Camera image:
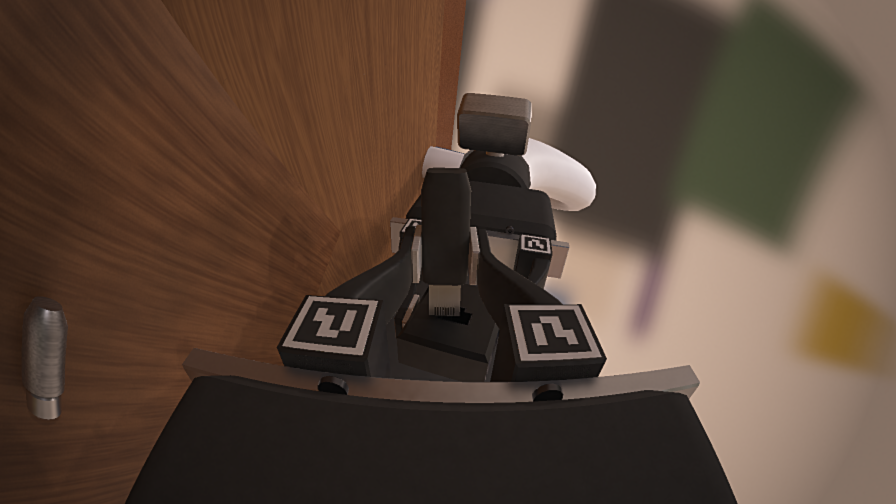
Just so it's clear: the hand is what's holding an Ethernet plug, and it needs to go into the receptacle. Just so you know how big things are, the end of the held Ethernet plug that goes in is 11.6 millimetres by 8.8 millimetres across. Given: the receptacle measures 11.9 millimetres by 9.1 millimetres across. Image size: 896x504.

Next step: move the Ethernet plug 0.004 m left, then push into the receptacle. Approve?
No. That move goes the wrong way. Tilt the Ethernet plug's back end 3 degrees right and 8 degrees closer to the camera, pivoting on its leading end. Twist it 17 degrees clockwise, as seen from its back end. Shift the Ethernet plug 0.004 m right. Then guide it straight in.

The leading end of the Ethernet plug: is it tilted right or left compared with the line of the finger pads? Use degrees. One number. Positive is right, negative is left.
1
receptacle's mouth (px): (455, 315)
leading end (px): (444, 311)
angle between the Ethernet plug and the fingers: 96 degrees
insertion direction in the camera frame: [-0.04, 0.86, 0.52]
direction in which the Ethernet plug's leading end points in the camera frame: [-0.01, 0.92, 0.38]
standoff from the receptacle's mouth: 0.002 m
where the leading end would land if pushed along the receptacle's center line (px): (444, 314)
